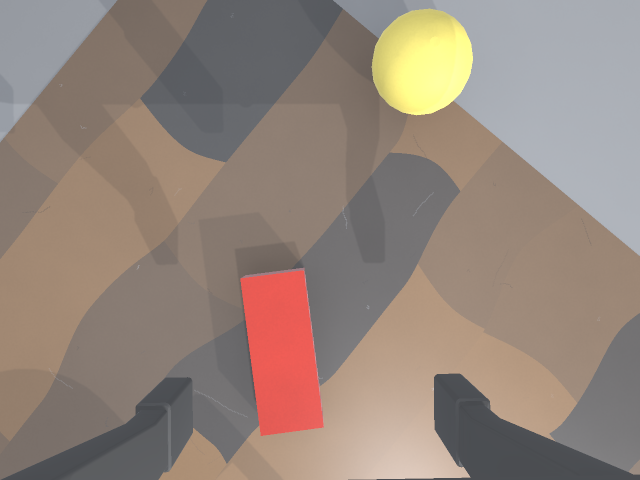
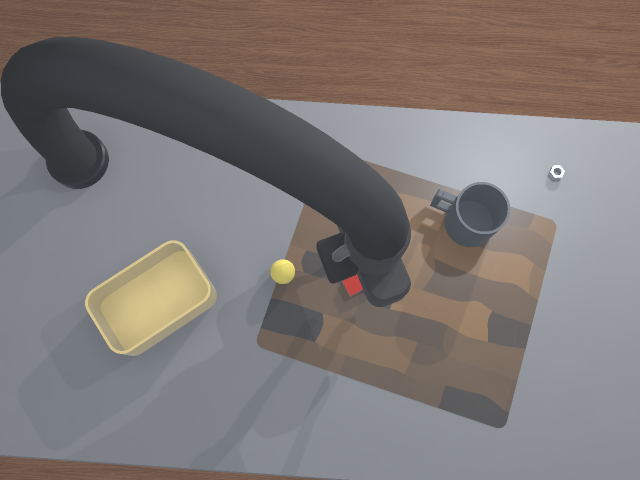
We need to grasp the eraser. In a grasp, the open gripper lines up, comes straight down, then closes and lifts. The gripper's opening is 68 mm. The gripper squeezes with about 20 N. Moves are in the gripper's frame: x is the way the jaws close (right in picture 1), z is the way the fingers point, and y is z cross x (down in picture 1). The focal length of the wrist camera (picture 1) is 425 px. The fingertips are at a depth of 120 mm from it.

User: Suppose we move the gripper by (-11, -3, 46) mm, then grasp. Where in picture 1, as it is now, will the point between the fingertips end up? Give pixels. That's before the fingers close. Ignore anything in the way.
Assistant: (284, 351)

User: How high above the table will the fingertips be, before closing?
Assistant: 9 mm

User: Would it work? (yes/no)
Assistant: yes
